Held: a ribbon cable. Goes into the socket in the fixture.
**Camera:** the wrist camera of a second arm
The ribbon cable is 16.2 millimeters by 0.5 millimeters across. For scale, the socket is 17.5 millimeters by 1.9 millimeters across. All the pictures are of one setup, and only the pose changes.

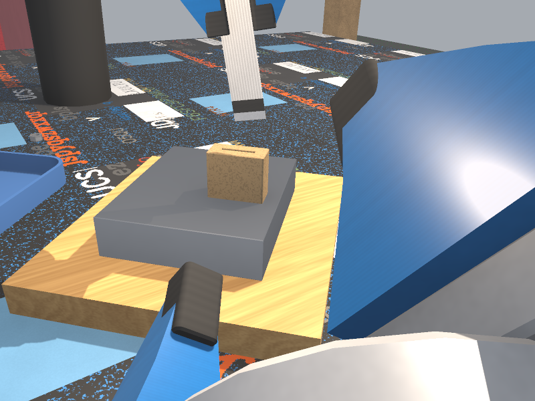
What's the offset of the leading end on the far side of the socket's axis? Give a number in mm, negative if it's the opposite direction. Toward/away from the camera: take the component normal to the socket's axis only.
-1

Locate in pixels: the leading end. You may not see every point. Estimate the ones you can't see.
[250, 119]

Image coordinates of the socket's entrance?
[238, 150]

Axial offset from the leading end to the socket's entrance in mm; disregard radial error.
16 mm

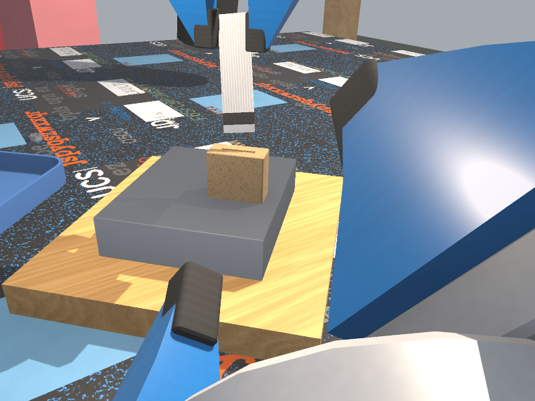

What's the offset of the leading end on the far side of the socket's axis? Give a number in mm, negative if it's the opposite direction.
2

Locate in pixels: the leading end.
[239, 132]

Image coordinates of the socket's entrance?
[238, 150]

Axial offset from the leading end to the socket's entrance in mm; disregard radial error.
9 mm

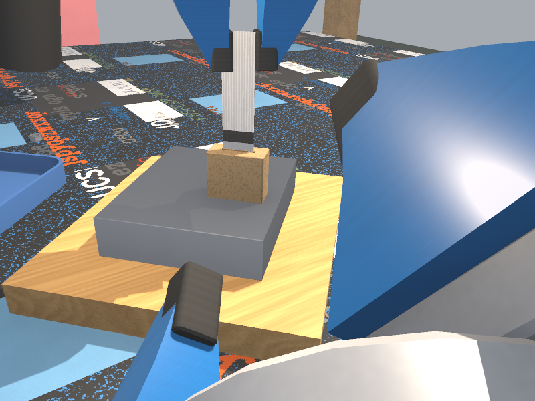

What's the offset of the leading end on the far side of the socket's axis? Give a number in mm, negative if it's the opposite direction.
0

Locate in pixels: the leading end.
[238, 149]

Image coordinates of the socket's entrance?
[238, 150]

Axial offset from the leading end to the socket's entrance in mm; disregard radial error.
0 mm

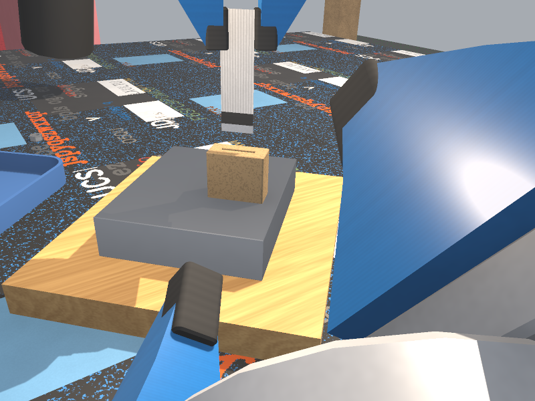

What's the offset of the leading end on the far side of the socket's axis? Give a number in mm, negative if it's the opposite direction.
0

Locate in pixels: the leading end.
[237, 132]

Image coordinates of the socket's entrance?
[238, 150]

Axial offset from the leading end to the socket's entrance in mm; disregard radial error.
10 mm

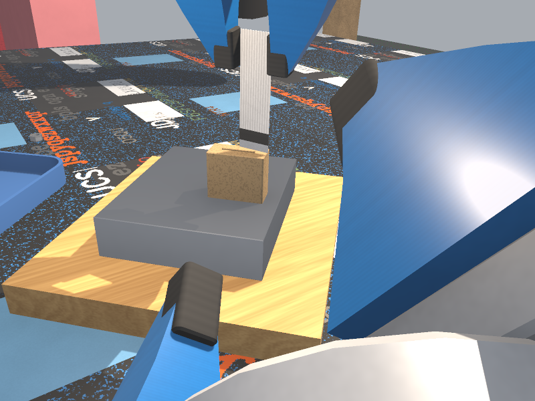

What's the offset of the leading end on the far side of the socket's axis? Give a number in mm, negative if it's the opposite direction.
-2

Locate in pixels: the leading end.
[253, 149]

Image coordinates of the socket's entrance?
[238, 150]

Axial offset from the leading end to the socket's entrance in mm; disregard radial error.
1 mm

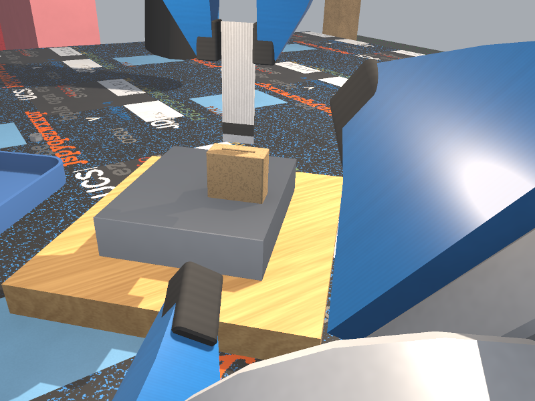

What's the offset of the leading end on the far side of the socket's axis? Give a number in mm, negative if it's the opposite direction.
0

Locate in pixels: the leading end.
[238, 142]

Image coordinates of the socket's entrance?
[238, 150]

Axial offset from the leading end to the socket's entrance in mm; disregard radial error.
4 mm

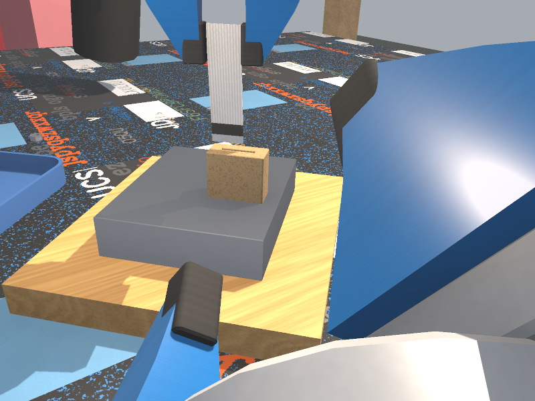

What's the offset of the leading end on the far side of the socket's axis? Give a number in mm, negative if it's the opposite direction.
1

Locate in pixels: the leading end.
[227, 142]

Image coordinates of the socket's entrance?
[238, 150]

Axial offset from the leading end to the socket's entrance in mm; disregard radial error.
4 mm

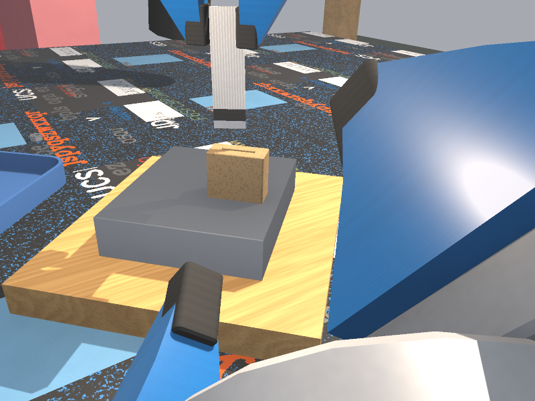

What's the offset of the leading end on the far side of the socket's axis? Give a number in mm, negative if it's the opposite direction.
4

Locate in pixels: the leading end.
[229, 128]

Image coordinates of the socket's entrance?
[238, 150]

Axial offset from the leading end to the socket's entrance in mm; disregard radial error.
10 mm
